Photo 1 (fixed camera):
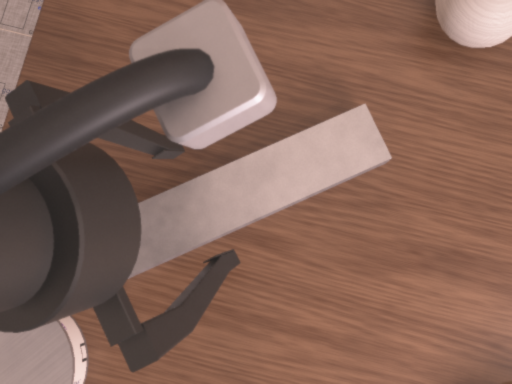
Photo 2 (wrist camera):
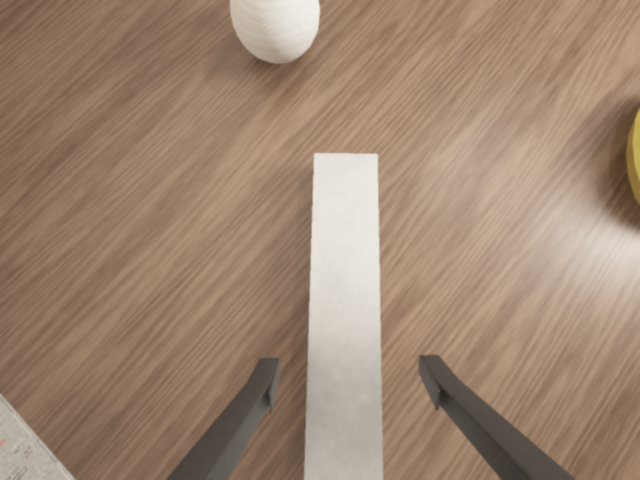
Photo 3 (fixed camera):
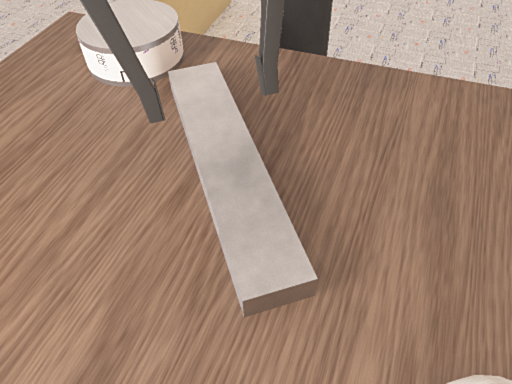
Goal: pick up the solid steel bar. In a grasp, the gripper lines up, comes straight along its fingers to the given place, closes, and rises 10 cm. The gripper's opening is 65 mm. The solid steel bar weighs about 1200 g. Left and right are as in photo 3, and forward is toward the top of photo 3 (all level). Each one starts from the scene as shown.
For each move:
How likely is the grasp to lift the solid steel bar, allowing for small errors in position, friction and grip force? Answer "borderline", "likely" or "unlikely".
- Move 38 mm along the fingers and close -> likely
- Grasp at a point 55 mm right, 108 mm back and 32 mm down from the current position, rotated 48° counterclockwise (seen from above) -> unlikely
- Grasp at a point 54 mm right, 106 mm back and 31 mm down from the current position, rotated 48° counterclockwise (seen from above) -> unlikely
